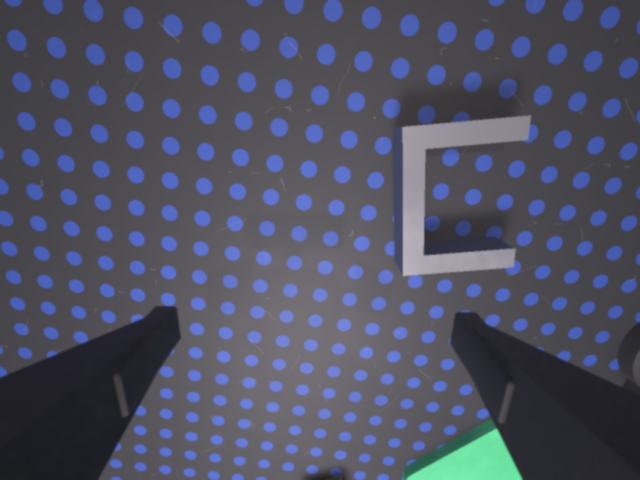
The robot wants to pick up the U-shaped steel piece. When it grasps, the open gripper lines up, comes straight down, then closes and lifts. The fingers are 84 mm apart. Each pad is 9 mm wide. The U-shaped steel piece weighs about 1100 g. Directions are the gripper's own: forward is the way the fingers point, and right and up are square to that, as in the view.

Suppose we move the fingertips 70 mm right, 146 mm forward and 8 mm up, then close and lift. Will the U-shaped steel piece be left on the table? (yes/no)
yes

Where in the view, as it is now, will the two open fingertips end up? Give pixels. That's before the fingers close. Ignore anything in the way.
[356, 204] and [469, 207]
